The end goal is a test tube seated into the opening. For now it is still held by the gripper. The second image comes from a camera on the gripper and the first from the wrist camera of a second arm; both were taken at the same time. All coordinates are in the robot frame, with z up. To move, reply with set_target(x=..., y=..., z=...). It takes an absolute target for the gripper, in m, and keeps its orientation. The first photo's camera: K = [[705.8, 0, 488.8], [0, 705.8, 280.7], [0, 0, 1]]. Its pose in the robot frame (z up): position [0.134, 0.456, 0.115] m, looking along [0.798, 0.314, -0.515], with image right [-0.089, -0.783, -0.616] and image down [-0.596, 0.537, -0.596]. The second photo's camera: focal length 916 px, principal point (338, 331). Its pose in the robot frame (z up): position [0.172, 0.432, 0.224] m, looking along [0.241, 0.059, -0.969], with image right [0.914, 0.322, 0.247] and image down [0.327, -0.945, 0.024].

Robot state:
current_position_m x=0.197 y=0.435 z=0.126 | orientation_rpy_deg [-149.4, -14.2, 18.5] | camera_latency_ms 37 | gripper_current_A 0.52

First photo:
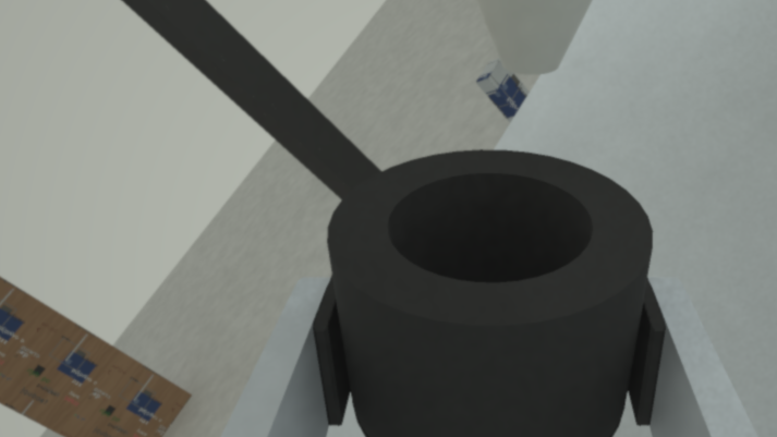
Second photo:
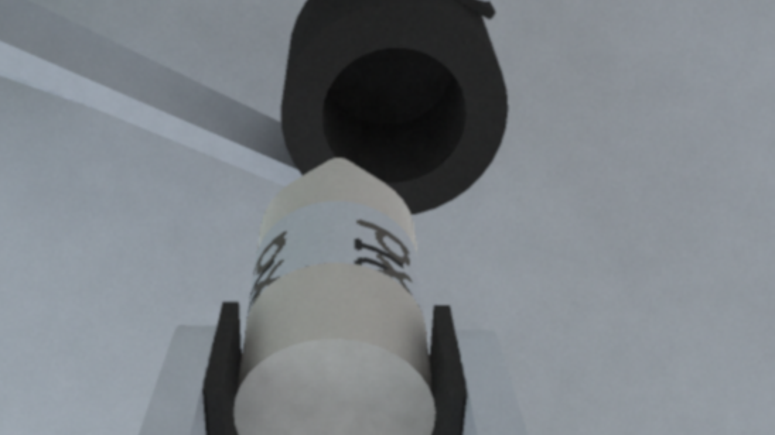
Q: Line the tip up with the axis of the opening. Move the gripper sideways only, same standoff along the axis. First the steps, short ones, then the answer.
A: Now at x=0.197 y=0.435 z=0.126
Move by x=0.009 y=0.002 z=0.002
x: 0.197 + 0.009 = 0.206
y: 0.435 + 0.002 = 0.437
z: 0.126 + 0.002 = 0.128
Final answer: set_target(x=0.206, y=0.437, z=0.128)
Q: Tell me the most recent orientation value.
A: [-149.4, -14.2, 18.5]
